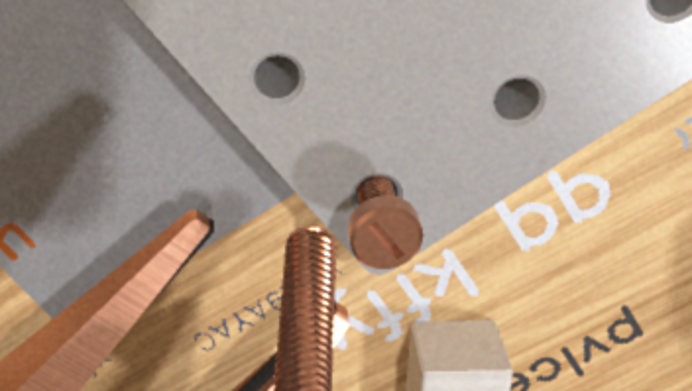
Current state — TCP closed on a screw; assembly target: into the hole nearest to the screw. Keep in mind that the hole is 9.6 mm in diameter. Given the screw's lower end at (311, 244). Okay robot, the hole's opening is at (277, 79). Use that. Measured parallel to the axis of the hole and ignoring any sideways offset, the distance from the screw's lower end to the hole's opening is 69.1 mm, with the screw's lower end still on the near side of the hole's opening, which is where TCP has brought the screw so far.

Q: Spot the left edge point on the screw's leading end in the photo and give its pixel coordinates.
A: (286, 244)
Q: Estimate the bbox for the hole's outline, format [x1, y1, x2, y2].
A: [253, 57, 300, 100]
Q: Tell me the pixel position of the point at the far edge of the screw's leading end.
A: (313, 262)
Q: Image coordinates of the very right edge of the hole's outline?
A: (300, 76)
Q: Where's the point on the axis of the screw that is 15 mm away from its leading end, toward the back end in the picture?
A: (307, 315)
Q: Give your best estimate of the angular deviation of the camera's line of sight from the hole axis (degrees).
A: 23.3 deg
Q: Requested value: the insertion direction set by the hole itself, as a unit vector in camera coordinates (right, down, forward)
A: [0.00, -0.57, 0.82]
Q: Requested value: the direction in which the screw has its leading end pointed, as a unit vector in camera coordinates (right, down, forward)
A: [0.09, -0.71, 0.70]
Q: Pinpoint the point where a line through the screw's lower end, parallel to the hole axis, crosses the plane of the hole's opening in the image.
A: (290, 66)
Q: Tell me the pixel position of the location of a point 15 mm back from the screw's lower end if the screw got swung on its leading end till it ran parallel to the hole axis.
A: (317, 300)
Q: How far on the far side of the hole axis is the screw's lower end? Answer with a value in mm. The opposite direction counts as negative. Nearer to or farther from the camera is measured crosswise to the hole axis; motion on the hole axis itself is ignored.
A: -2.5
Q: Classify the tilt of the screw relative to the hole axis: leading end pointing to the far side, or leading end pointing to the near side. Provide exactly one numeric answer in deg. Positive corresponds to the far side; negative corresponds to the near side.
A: -10.6
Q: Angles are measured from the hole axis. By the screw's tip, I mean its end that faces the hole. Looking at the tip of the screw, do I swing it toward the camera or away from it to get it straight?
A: Away
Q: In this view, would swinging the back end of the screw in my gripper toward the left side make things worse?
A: Yes
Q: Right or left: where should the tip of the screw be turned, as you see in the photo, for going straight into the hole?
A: left
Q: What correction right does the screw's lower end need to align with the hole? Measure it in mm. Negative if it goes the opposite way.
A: -3.1
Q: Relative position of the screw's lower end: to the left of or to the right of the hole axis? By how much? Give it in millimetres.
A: right, 3.1 mm
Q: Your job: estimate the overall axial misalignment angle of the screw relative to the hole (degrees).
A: 12.4 deg
